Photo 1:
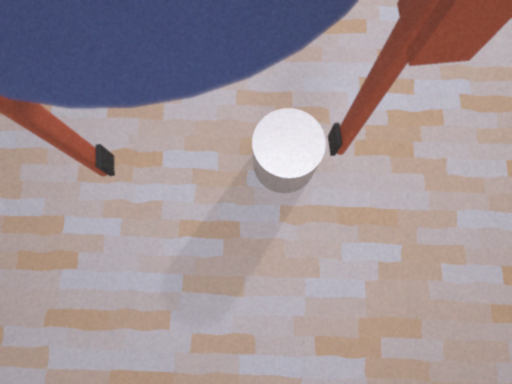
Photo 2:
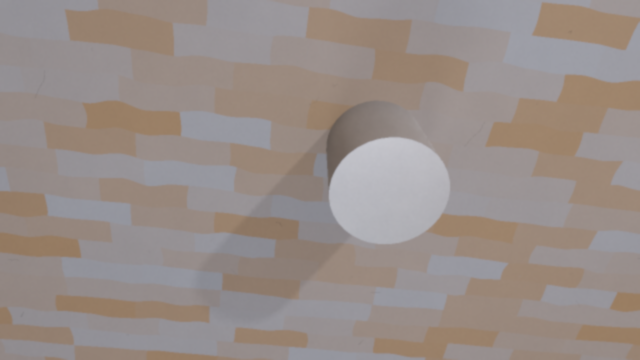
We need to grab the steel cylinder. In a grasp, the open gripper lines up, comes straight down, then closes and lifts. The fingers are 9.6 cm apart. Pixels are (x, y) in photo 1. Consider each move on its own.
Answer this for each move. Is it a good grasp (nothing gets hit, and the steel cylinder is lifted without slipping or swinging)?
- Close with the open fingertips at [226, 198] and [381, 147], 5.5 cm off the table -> No.
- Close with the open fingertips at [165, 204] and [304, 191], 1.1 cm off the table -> No.
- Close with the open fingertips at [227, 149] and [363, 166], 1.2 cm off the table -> Yes.
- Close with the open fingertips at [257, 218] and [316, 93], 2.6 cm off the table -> Yes.
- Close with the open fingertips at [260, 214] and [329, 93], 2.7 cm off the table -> Yes.
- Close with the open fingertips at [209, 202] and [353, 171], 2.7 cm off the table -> No.
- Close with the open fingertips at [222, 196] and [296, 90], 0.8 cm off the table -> No.
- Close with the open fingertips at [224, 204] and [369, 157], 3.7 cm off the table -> No.
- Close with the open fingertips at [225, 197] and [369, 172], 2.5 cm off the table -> No.
